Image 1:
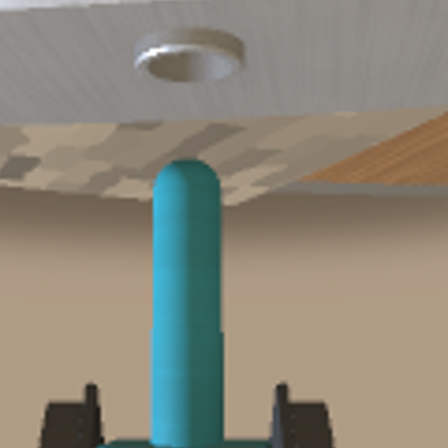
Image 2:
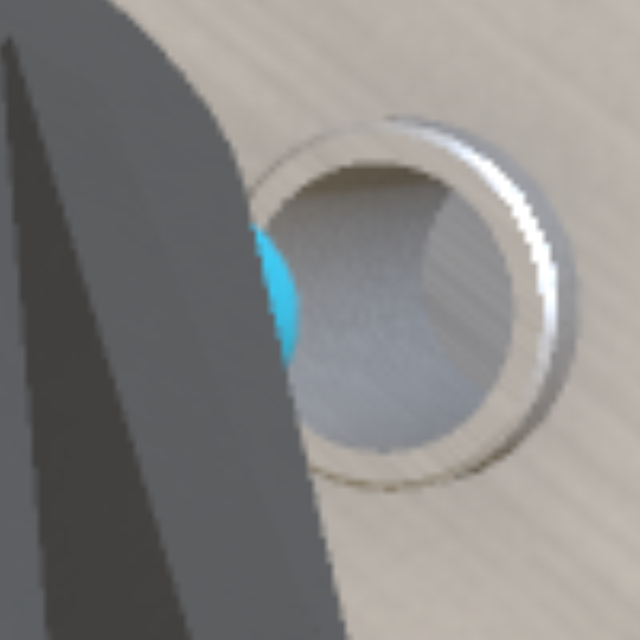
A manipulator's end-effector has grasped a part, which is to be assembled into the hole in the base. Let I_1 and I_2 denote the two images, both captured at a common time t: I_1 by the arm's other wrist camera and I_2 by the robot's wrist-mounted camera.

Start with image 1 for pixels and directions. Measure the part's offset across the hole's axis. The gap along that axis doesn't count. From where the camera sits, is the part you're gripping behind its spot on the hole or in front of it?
Behind

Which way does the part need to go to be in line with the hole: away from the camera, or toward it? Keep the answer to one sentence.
It needs to go toward the camera.

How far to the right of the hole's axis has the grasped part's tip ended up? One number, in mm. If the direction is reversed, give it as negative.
0

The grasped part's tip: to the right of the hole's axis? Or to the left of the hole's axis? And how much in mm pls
0 mm

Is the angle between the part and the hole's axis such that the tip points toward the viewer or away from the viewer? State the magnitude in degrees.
0°

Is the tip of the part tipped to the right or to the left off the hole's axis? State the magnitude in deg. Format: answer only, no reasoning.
0°

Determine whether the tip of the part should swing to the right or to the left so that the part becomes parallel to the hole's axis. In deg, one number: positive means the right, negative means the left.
0
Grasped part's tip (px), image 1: [187, 159]
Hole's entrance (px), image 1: [189, 68]
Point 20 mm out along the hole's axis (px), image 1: [190, 212]
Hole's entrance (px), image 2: [376, 308]
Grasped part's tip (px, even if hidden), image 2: [230, 311]
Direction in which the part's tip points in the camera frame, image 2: [0.54, -0.10, 0.83]
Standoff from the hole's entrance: 13 mm
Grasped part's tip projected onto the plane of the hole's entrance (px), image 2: [368, 288]
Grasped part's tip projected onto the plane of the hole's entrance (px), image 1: [187, 70]
